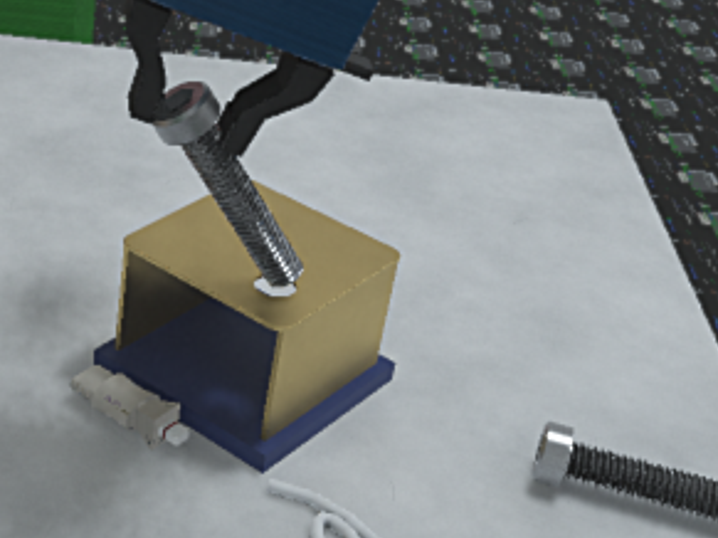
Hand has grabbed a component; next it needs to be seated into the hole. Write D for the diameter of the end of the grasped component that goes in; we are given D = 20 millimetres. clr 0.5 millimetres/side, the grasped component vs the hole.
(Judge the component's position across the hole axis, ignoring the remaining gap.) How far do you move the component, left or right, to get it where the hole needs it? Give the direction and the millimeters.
4 mm left

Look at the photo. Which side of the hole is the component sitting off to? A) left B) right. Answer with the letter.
B

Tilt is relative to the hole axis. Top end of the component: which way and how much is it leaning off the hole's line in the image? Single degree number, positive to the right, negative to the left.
-32.2°

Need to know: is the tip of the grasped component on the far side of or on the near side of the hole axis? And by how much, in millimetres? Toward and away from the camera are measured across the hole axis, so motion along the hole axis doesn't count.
Unclear from this view: probably between 3 mm to the near side and 7 mm to the far side. A closer look or another angle would help.

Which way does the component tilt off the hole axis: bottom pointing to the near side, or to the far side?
Far side
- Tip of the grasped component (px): (285, 274)
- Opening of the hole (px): (275, 284)
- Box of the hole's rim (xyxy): [254, 273, 296, 296]
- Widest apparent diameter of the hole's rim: 43 px
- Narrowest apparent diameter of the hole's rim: 23 px
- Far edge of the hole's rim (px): (277, 273)
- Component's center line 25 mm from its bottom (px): (263, 238)
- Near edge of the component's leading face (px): (285, 286)
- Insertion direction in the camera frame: [-0.05, 0.85, 0.52]
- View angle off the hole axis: 57.4°
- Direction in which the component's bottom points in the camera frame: [0.51, 0.71, 0.49]
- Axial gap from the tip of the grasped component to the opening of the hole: 8 mm
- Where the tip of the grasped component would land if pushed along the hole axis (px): (283, 288)
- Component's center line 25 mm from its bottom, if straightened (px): (292, 230)
